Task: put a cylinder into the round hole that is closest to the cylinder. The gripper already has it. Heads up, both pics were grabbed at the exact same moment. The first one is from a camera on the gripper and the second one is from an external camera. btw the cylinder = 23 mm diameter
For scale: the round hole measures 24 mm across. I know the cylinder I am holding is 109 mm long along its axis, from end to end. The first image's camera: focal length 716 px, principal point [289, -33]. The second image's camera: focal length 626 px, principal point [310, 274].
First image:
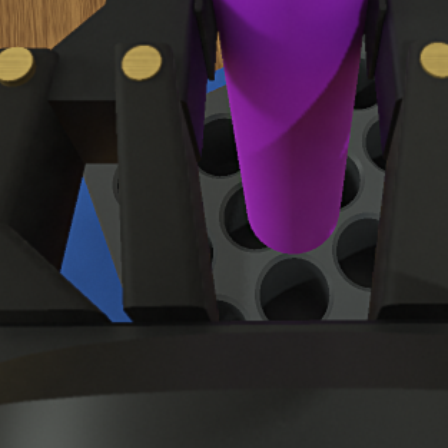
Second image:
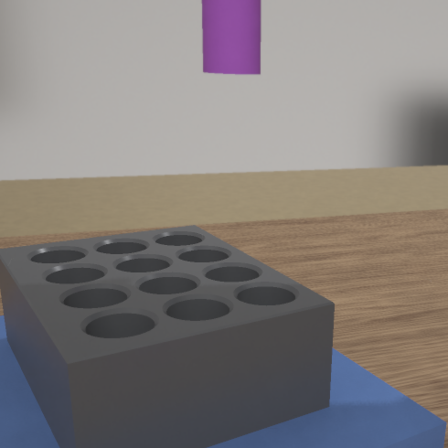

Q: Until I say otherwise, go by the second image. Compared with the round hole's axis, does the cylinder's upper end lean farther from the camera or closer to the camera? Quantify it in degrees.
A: 0°
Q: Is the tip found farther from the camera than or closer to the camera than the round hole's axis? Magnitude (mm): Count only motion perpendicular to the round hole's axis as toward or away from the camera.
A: Closer, 0.2 mm
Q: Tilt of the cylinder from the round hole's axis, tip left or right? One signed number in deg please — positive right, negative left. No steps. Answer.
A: 0
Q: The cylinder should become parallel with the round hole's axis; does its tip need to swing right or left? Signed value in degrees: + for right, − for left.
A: 0
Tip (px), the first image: [293, 206]
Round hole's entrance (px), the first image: [294, 292]
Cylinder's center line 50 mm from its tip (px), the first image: [292, 114]
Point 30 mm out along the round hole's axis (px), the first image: [294, 267]
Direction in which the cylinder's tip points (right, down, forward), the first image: [0.01, 0.61, 0.79]
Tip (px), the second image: [231, 73]
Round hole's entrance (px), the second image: [232, 271]
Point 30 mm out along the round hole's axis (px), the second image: [231, 206]
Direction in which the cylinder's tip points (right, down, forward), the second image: [-0.04, 0.94, 0.33]
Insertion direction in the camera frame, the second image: [-0.04, 0.94, 0.33]
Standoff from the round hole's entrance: 84.8 mm
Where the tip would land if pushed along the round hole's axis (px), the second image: [232, 271]
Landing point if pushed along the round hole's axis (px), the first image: [294, 293]
